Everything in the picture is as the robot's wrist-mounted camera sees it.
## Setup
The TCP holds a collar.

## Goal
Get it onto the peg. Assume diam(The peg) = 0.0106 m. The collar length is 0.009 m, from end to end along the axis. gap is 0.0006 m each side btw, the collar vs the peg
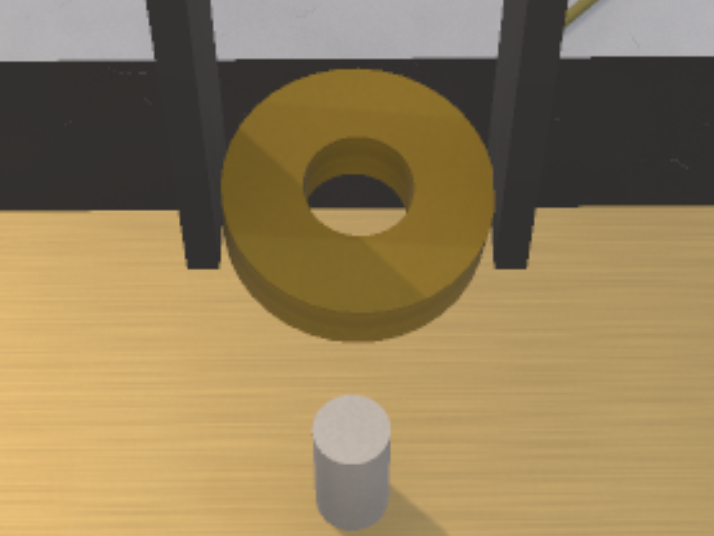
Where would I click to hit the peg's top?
(351, 429)

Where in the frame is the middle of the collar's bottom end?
(354, 220)

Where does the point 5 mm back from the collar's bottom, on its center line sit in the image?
(357, 200)

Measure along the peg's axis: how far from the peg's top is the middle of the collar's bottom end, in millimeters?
47 mm

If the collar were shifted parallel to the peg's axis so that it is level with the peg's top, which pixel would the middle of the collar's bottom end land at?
(355, 432)

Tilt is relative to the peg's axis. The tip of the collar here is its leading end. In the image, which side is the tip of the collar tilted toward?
Left

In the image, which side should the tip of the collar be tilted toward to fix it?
Right

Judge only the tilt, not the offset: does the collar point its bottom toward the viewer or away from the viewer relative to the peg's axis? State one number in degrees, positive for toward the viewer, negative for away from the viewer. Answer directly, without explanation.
-11

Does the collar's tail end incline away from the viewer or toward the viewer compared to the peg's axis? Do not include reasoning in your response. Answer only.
Toward

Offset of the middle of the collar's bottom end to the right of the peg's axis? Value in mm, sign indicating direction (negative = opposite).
0
